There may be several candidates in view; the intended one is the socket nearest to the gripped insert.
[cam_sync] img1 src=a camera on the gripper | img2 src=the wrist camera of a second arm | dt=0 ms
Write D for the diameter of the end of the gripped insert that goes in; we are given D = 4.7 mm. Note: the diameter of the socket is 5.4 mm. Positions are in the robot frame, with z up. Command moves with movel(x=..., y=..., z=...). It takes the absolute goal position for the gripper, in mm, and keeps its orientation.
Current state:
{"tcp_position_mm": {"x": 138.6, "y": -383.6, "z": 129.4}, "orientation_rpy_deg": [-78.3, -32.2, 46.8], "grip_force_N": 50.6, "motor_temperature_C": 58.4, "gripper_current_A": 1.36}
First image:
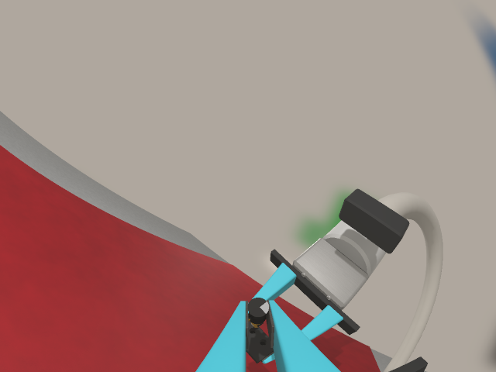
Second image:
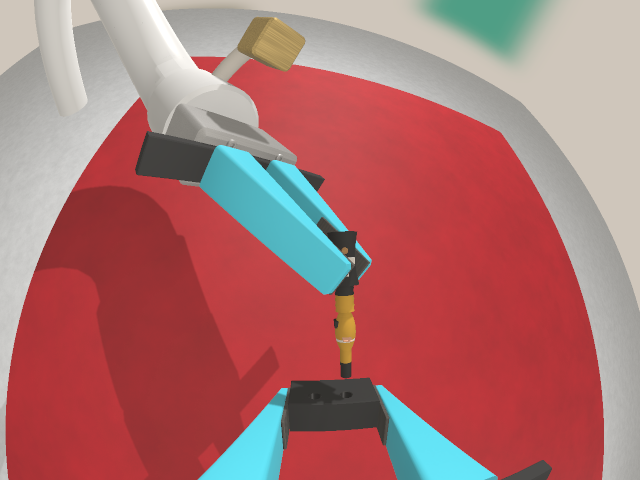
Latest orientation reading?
[-78.3, -32.2, 46.8]
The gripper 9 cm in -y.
movel(x=138.6, y=-473.6, z=129.4)
